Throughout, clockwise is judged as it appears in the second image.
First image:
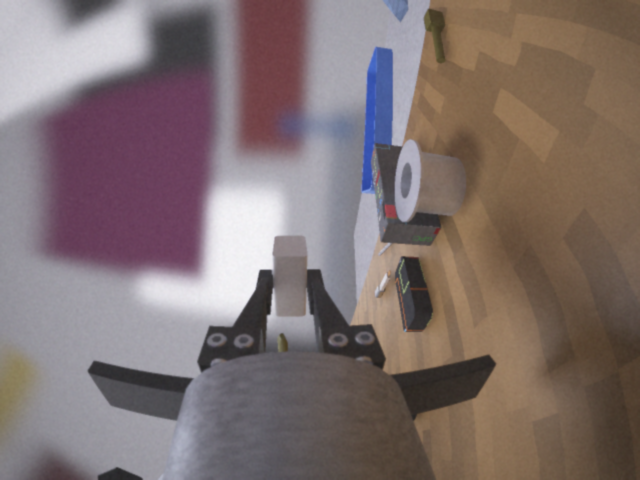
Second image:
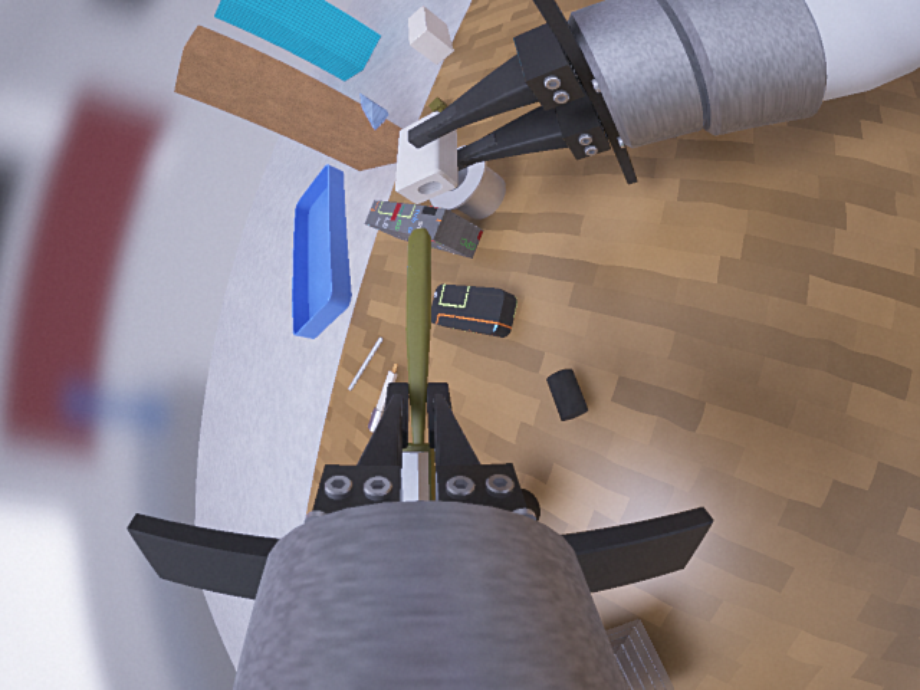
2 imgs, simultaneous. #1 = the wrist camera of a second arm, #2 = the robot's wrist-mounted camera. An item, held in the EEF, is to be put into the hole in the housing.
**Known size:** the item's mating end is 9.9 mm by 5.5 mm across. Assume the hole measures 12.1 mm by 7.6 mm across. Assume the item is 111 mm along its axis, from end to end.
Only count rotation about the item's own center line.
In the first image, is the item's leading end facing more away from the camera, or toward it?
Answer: Toward
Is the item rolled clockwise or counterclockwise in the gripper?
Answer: Counterclockwise
